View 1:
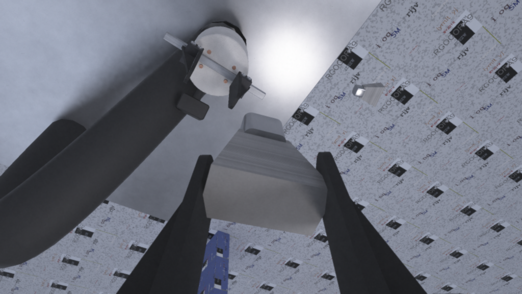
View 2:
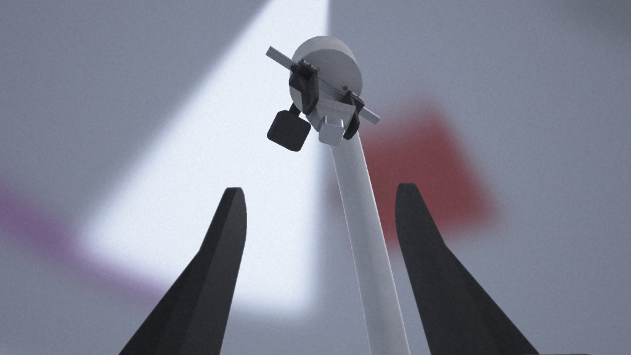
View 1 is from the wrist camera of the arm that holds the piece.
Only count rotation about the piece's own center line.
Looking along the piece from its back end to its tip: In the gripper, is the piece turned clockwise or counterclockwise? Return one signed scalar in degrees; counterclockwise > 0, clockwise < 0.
-19
